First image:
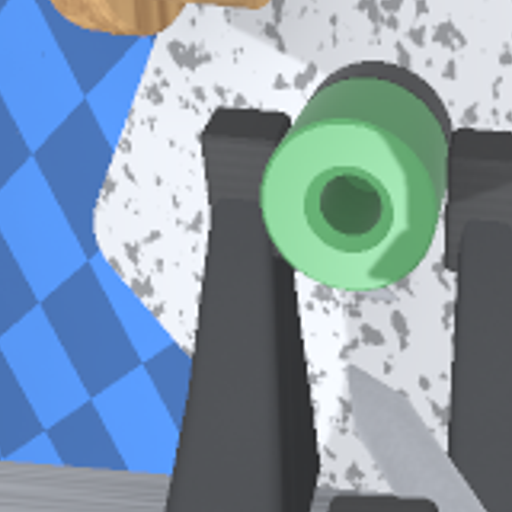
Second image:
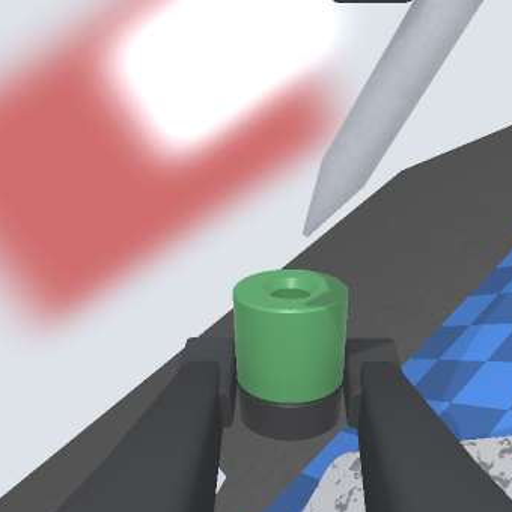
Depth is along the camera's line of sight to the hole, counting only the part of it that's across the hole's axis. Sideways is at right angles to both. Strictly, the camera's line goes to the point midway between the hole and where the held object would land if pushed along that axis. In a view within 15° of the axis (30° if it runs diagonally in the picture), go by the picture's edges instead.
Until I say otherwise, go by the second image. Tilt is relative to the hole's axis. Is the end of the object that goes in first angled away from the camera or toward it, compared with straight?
away
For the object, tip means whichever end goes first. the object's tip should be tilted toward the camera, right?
yes
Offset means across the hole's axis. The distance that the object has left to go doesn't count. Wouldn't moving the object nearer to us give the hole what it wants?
No
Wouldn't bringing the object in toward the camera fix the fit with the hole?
No
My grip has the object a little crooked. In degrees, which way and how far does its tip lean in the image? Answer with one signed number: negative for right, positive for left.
29°
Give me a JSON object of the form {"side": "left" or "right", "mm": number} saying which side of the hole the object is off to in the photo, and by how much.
{"side": "right", "mm": 2.0}
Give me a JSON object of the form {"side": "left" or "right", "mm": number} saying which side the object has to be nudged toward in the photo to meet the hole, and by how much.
{"side": "left", "mm": 2.0}
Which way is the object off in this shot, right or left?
It's off to the right.
